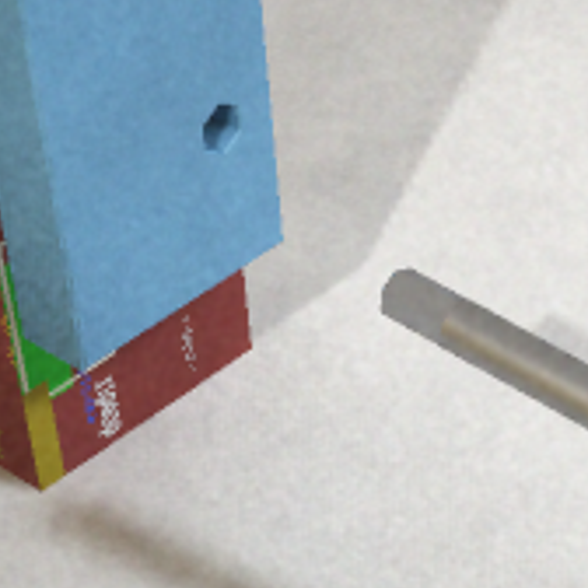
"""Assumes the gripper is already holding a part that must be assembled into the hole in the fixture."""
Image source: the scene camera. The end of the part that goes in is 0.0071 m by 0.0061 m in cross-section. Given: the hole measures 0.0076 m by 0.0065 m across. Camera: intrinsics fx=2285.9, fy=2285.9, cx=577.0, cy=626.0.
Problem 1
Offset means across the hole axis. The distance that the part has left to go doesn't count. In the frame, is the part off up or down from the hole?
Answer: down
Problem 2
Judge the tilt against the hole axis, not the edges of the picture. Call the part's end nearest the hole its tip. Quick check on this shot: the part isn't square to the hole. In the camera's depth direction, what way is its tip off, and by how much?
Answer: Toward the camera, 6°
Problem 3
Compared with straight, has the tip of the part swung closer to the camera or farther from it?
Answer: closer
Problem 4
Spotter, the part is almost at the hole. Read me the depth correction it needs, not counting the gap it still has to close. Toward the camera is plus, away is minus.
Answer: -9 mm
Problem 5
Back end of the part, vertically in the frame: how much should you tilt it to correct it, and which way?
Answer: 2°, up
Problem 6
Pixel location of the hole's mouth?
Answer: x=222, y=129
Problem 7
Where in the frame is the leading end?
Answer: x=393, y=289
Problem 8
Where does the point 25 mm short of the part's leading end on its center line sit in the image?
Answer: x=553, y=377
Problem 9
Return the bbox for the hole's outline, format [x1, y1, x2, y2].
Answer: [204, 105, 240, 152]
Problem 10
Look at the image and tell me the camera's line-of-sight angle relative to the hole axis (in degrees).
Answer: 51°
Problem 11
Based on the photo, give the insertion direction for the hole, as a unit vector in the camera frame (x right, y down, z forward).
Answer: [-0.78, -0.45, 0.43]
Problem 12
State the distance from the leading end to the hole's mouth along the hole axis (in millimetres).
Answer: 42 mm
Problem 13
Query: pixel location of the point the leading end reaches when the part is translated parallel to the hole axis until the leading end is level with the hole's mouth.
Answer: x=158, y=167
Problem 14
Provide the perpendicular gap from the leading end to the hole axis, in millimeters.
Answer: 12 mm
